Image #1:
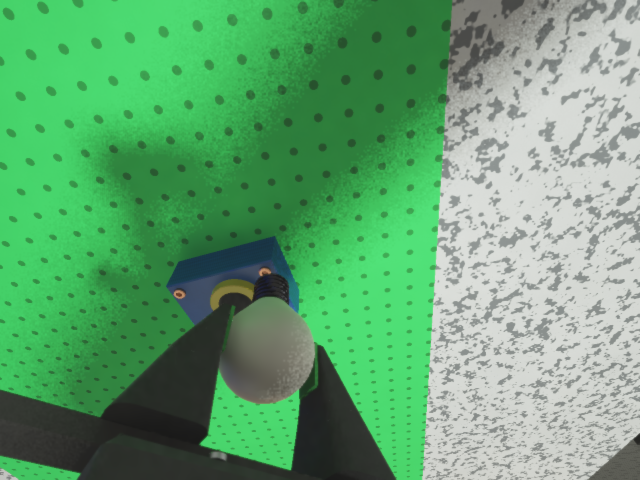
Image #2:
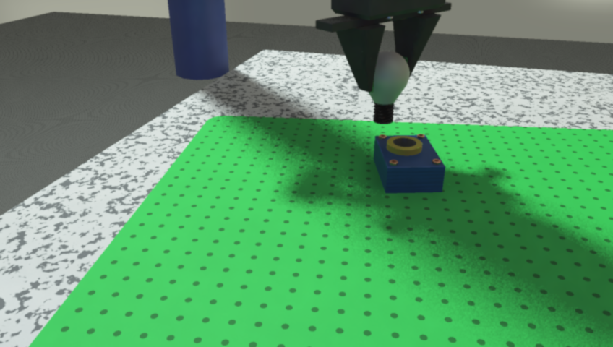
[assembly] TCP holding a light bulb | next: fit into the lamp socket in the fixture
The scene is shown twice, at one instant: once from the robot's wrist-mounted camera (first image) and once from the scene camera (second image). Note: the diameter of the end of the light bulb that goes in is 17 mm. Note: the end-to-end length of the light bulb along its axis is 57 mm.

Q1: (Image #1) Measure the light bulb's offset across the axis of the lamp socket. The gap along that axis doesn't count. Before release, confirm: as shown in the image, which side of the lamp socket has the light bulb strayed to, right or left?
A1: Right
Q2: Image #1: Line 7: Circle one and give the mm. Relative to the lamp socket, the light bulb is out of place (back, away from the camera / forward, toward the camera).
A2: Forward, toward the camera, 24.4 mm
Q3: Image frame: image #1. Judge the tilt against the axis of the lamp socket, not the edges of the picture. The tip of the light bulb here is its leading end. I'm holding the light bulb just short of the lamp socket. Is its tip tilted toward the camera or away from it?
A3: Away from the camera.
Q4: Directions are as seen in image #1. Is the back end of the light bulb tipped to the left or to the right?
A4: right
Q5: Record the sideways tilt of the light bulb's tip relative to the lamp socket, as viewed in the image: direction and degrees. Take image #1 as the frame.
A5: Left, 2°
